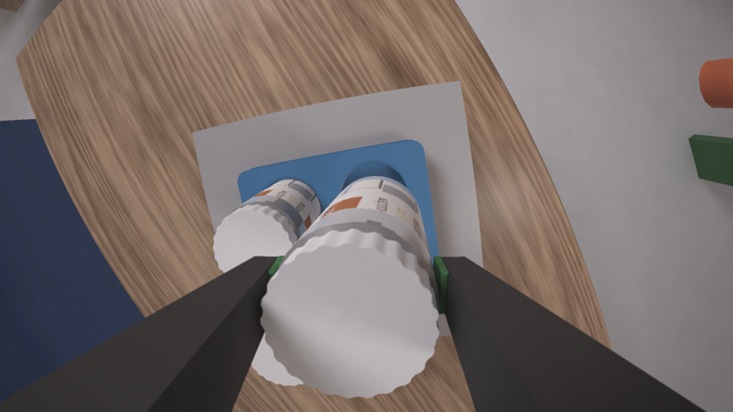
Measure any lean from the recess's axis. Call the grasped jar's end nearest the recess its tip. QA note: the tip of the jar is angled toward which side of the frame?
Right

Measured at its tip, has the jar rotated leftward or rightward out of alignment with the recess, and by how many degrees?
Rightward, 4°

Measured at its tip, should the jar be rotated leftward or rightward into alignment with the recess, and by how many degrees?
Leftward, 4°

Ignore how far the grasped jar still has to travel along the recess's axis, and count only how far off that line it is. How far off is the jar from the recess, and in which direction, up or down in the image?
2 mm up

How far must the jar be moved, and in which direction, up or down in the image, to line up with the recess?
2 mm down
